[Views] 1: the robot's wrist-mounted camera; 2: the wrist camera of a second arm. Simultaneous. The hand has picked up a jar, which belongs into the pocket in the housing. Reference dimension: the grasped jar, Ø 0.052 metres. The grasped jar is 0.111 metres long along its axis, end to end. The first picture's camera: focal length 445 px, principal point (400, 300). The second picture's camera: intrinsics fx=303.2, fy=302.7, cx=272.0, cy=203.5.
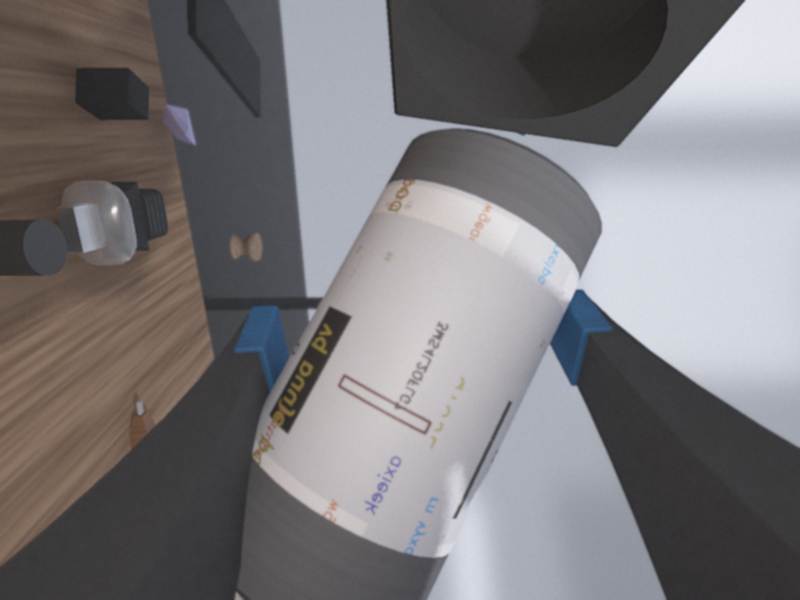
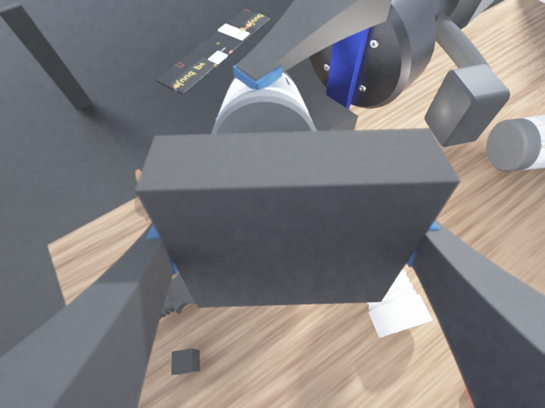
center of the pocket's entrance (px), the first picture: (524, 45)
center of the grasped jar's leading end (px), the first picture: (500, 192)
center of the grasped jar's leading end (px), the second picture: (264, 154)
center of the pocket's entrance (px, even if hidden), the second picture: (287, 213)
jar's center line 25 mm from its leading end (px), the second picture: (264, 135)
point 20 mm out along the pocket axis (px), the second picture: (284, 177)
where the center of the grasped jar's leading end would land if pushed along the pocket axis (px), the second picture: (265, 213)
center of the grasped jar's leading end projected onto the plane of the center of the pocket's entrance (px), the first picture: (519, 69)
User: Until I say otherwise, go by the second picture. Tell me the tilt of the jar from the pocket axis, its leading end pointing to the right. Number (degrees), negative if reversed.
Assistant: 1
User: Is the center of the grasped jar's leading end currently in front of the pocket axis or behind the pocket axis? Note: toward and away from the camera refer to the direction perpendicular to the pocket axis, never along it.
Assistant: in front
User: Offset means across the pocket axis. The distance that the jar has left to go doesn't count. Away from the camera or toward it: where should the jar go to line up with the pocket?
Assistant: Away from it
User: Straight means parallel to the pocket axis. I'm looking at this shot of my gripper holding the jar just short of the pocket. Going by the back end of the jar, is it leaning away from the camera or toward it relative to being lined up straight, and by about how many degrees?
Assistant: Away from the camera, 18°
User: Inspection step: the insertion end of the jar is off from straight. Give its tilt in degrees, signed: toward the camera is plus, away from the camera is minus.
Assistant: 18°
